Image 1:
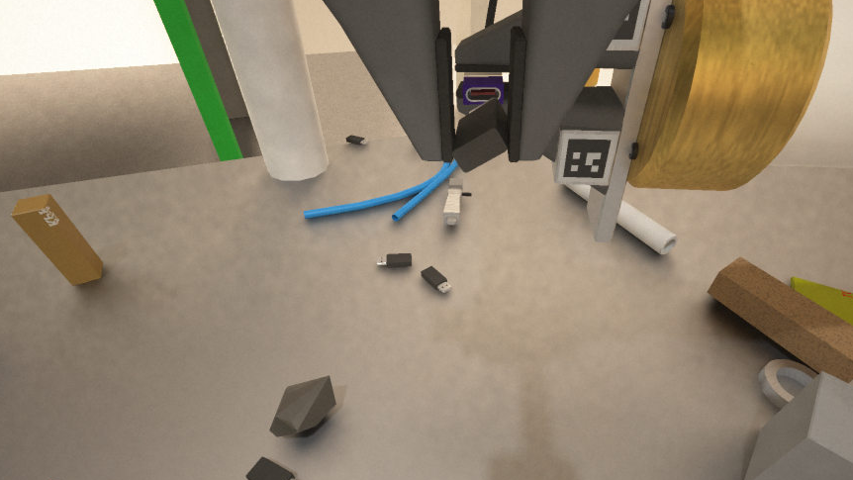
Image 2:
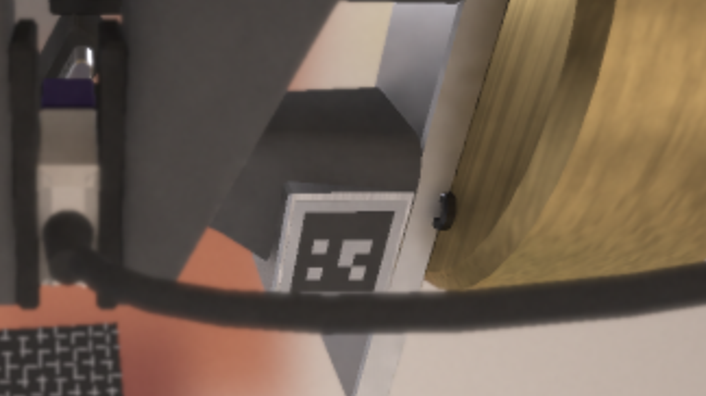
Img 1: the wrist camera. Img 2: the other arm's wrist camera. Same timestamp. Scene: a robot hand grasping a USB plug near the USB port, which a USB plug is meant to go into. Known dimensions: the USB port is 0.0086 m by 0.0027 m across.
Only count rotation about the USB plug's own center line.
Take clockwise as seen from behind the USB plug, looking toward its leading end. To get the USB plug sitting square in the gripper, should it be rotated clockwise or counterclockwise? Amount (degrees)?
clockwise, 31 degrees

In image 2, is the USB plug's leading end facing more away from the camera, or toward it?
toward

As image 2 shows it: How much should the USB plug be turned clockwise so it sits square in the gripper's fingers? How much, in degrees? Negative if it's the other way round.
-31

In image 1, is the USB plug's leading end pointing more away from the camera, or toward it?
away

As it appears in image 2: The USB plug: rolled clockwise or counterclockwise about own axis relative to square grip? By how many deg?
clockwise, 31 degrees
